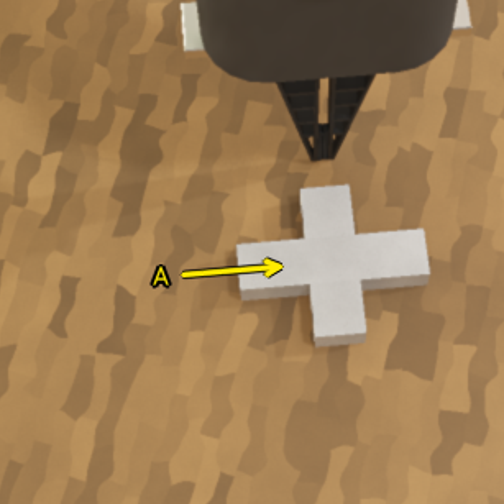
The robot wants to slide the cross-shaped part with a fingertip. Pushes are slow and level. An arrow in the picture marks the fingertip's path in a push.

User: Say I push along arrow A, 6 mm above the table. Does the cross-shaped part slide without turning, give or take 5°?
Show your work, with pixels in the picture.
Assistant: The push goes from (183, 274) to (279, 266).
In the picture, it goes mostly right.
The center of mass is at (332, 264).
The push's line passes through the center of mass.
Pushing right, through the center of mass, slides it with almost no turn.
Answer: Yes
